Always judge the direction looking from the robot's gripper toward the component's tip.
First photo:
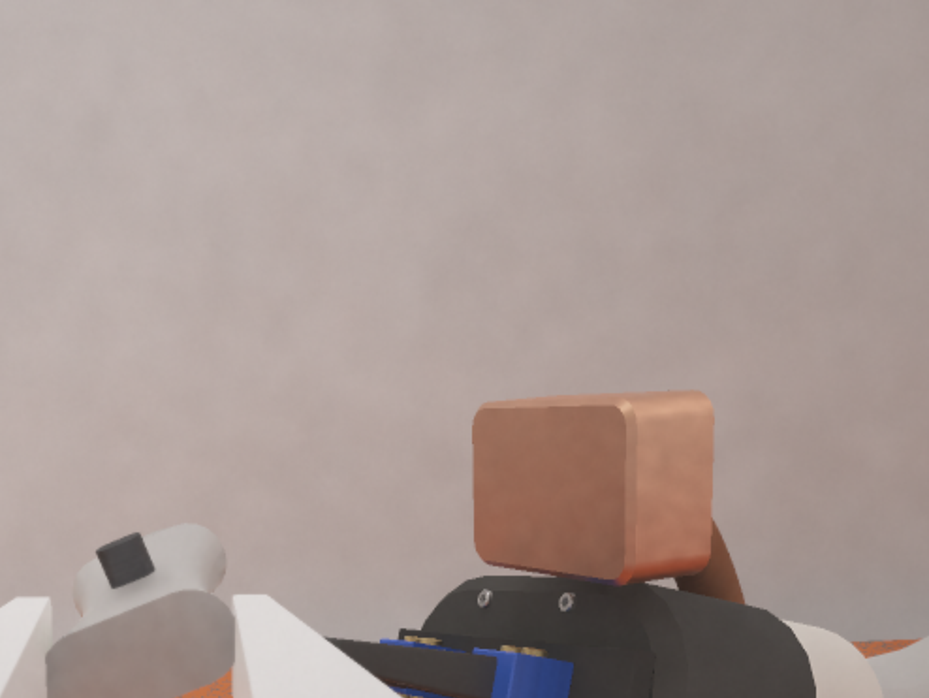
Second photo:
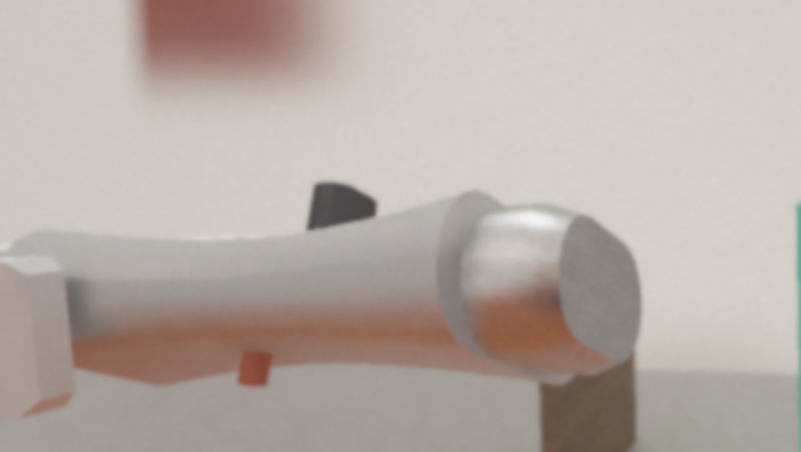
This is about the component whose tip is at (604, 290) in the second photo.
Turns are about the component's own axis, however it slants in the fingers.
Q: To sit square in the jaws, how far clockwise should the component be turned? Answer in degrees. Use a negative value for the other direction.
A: +22
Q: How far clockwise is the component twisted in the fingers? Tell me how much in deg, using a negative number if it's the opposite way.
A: -22
